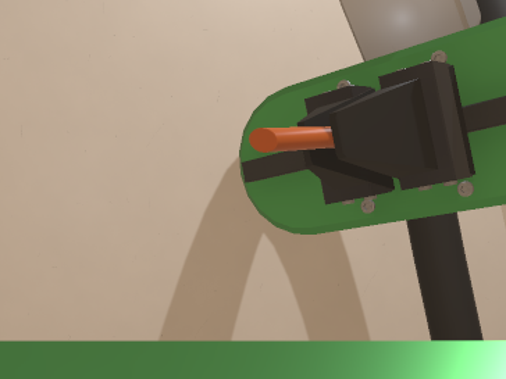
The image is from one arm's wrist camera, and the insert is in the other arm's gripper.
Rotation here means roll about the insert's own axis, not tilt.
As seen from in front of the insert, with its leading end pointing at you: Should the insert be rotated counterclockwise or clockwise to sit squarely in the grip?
counterclockwise
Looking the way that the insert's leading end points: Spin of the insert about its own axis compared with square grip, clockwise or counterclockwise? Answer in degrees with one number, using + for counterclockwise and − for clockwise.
22
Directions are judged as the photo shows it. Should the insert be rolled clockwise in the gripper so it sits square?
no
